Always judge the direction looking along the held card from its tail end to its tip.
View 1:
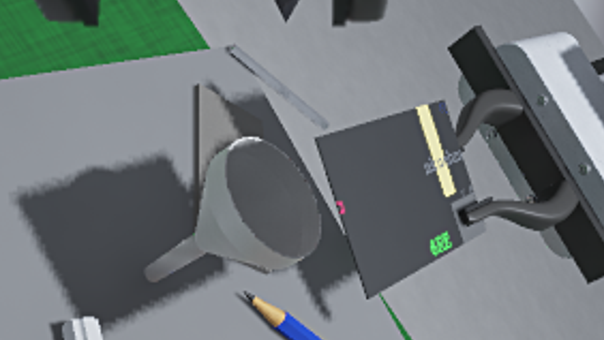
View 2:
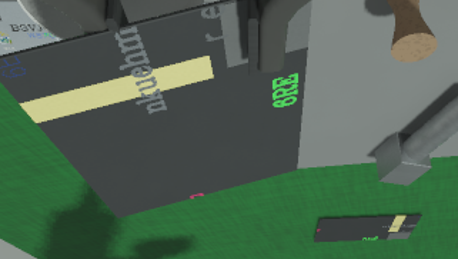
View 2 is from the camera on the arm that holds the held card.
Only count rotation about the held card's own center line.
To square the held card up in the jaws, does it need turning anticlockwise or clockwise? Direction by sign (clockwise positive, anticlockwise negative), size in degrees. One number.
+15
